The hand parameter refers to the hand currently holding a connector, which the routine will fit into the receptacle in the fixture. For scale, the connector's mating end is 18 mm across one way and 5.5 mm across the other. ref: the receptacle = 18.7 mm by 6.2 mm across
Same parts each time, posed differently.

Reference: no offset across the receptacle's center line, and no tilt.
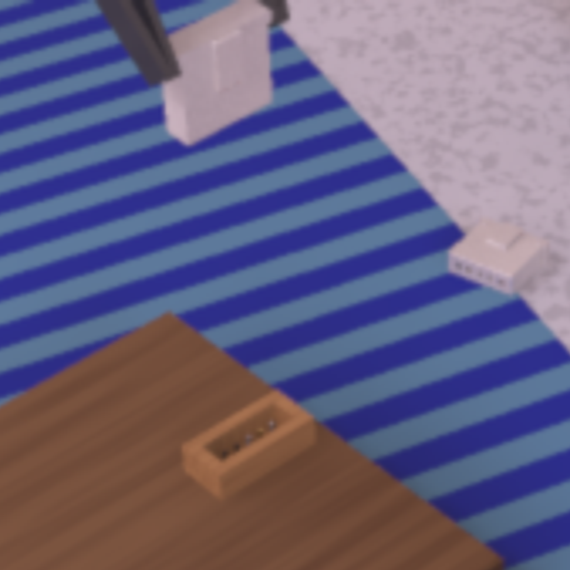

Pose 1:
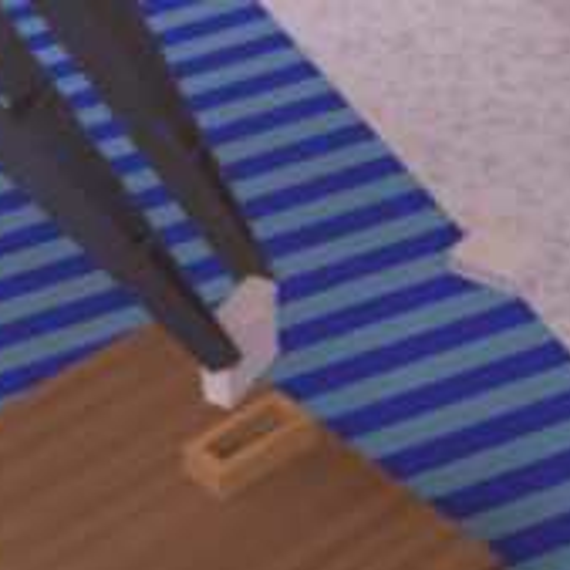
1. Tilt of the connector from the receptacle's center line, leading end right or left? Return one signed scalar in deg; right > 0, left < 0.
0
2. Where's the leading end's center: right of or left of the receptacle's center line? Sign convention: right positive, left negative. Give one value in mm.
-0.2
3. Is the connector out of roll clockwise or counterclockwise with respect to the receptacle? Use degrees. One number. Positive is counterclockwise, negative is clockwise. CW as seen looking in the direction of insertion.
20
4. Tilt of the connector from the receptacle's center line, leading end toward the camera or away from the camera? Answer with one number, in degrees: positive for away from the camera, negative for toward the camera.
0

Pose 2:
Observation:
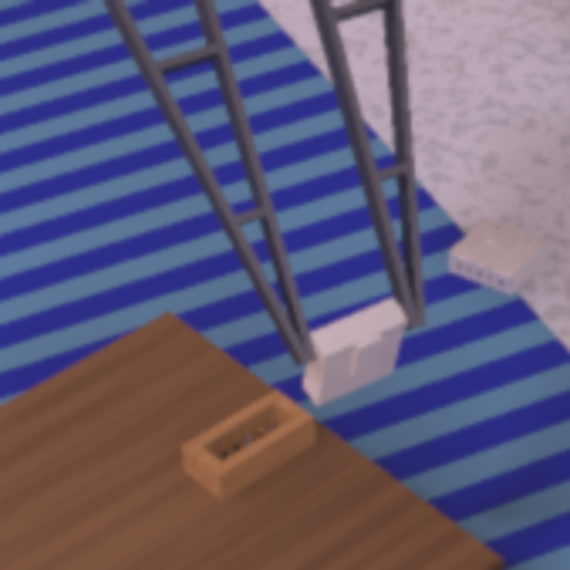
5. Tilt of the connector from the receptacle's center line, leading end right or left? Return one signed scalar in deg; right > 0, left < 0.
-9
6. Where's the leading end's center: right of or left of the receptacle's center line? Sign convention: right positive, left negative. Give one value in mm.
20.3
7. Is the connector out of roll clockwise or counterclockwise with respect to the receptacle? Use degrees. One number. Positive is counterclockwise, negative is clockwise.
-8
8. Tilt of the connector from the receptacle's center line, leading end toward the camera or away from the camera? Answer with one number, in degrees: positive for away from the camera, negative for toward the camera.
12

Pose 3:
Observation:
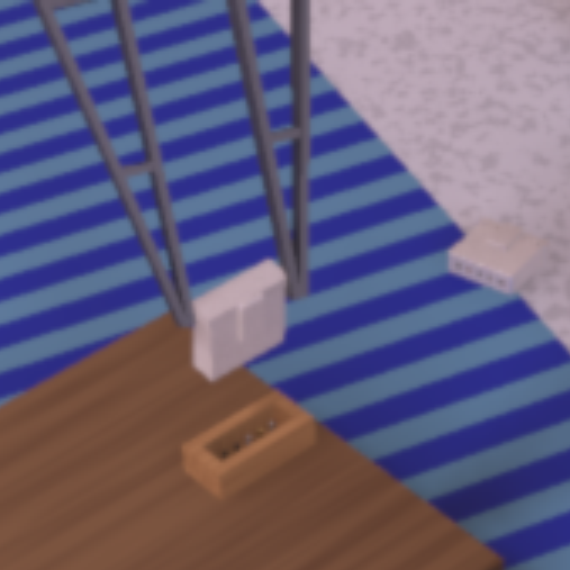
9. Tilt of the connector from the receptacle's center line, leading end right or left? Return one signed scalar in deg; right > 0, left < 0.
-4
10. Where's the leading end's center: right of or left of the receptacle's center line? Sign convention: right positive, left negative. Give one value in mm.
-0.4
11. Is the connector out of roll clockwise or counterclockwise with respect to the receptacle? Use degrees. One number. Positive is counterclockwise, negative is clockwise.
-1
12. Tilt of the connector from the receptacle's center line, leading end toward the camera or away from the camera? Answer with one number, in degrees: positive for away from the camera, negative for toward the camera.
5

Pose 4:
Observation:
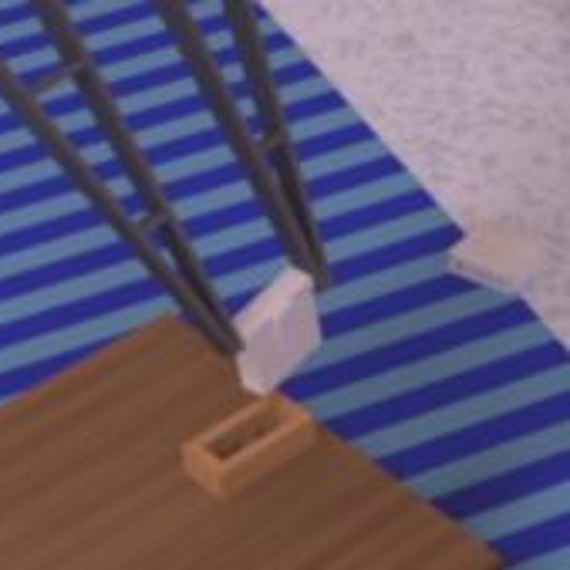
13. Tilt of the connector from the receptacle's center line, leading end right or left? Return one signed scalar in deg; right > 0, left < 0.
7
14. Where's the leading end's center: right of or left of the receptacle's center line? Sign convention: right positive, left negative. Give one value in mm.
7.9
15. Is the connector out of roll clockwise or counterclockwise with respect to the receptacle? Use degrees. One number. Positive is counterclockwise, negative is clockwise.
10
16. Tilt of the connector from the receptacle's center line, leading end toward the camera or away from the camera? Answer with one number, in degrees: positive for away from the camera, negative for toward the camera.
2

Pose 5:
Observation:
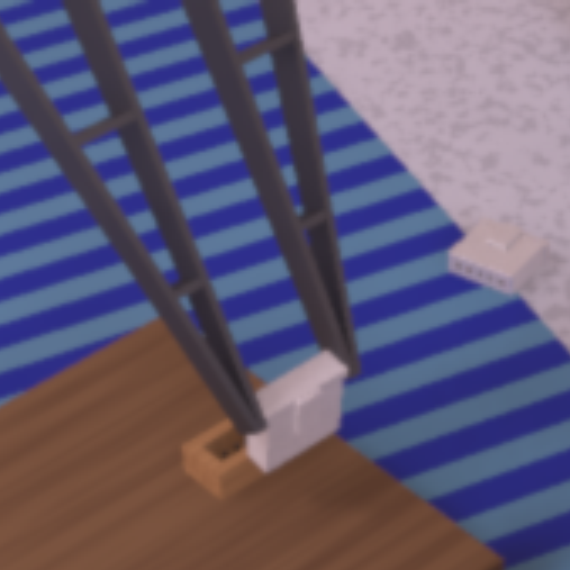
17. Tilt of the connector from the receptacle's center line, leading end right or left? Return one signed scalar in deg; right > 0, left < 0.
-4
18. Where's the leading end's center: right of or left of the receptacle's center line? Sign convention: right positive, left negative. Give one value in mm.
8.7
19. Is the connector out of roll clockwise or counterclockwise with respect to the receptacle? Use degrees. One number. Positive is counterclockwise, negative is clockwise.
-1
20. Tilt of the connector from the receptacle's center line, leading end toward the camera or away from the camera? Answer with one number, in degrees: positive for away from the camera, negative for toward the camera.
7

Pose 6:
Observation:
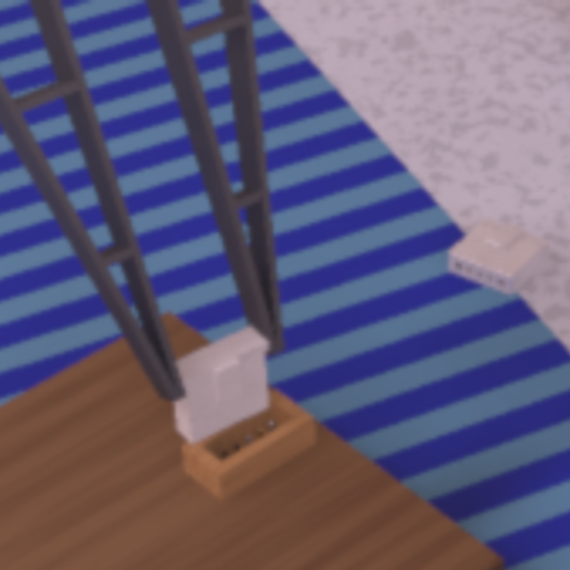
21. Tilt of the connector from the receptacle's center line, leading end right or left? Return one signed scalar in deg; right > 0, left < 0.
0
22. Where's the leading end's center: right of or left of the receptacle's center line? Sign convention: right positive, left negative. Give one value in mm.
-4.7
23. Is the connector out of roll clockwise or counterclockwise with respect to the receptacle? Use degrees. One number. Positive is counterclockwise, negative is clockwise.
-6
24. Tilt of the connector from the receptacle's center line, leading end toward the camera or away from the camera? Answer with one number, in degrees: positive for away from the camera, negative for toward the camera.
0

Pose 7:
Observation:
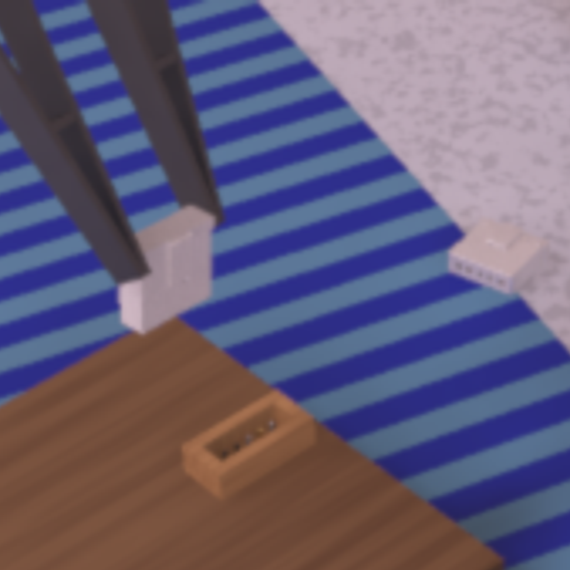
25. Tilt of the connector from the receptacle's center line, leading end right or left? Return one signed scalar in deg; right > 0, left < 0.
-5
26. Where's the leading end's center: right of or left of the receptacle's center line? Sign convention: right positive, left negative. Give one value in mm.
-13.1
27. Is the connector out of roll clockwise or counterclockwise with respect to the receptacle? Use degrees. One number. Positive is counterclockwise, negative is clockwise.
8
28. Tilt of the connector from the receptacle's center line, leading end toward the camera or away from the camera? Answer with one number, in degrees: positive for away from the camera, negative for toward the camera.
-6
